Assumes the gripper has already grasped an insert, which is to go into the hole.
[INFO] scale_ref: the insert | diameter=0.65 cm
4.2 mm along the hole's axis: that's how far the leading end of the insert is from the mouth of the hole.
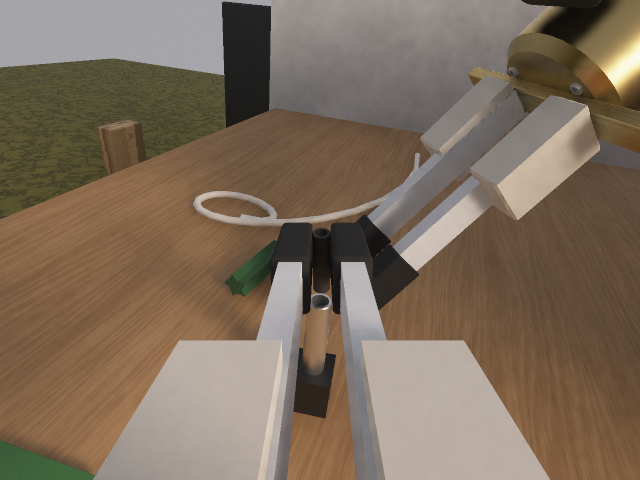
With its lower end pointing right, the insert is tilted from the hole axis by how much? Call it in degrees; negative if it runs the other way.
4.7
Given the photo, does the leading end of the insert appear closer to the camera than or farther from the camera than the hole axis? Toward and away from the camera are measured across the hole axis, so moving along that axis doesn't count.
Farther
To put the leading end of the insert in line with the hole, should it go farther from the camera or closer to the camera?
Closer
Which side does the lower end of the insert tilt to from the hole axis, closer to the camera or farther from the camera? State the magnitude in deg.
Farther, 6.0°
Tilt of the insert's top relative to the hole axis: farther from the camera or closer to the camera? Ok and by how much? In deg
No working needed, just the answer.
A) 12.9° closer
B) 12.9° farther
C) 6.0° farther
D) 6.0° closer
D
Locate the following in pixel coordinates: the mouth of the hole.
(320, 300)
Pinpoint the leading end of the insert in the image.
(321, 287)
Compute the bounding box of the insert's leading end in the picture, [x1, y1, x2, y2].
[313, 281, 329, 293]
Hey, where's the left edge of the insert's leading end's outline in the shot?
(313, 287)
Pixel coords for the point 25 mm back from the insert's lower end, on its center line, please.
(321, 234)
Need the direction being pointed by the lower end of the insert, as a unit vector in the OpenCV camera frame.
[0.00, 0.81, 0.59]
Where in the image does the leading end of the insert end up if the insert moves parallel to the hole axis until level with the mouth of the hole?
(320, 296)
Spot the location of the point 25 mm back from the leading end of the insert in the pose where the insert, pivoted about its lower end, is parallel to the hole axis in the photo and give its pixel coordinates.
(327, 230)
